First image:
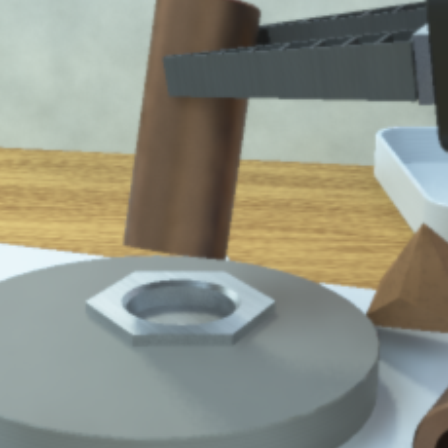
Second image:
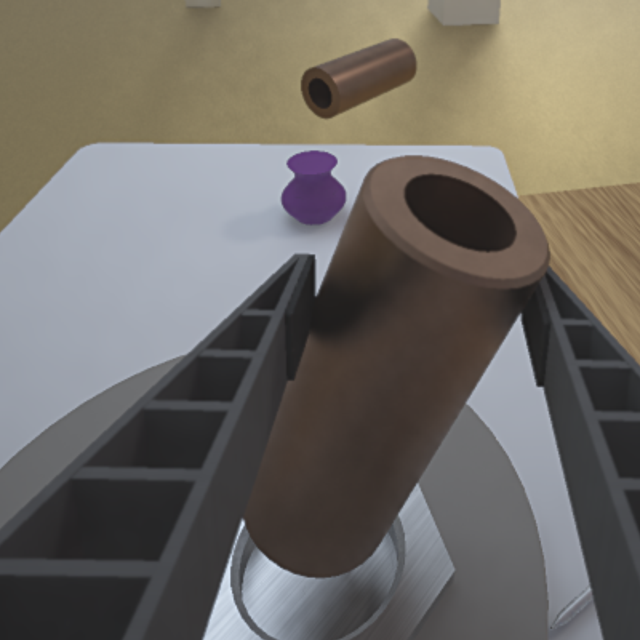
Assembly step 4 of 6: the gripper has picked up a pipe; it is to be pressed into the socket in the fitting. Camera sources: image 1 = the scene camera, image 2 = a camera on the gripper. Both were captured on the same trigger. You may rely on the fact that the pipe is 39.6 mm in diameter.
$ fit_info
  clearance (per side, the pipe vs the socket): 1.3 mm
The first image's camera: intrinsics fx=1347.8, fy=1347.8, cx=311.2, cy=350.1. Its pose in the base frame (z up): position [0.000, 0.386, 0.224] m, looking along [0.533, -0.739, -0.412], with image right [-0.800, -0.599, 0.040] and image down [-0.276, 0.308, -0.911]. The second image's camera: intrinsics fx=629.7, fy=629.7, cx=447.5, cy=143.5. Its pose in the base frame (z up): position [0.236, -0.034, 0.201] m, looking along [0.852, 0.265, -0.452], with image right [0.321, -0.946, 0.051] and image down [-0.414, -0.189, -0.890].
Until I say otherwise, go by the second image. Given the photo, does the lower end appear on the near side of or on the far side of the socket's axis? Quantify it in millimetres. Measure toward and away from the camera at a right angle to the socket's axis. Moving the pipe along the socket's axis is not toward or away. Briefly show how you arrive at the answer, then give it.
The second image: lower end at [318, 494], socket at [320, 551]
The first image: lower end at [174, 252], socket at [181, 301]
Let g be the gap along the axis, d the offset away from the second image's camera, and s the offset to the right in the second image
s ≈ 0.5 mm
In the second image it looks 12.4 mm out along the axis: 0.51 g + 0.86 d = 12.4
In the first image it looks 18.8 mm out along the axis: 0.92 g + 0.06 d + 0.38 s = 18.8
Solving: g = 20.1 mm, d = 2.5 mm
=> Far side, 2.5 mm

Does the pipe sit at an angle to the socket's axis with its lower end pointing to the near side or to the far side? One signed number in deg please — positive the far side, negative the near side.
5

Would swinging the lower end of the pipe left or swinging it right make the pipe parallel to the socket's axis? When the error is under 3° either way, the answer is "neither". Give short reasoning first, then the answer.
Lower end at [318, 494]
50 mm back along its center line: [383, 365]
If it were straight, that would be at [309, 352]
The difference has a component of 72.7 px right
At about 4.53 px/mm, that's 72.7 / 4.53 = 16.0 mm
Its upper end leans asin(16.0 / 50) = 19° that way, so its lower end points left
=> Right
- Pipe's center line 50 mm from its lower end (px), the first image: [192, 121]
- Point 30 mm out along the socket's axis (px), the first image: [181, 228]
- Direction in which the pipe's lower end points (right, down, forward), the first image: [-0.15, 0.98, 0.10]
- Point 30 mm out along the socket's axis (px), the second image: [315, 479]
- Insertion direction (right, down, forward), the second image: [-0.05, 0.89, 0.45]
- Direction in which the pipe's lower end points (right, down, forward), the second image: [-0.38, 0.82, 0.43]
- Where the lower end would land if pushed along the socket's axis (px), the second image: [321, 541]
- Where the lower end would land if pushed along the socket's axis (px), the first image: [174, 300]
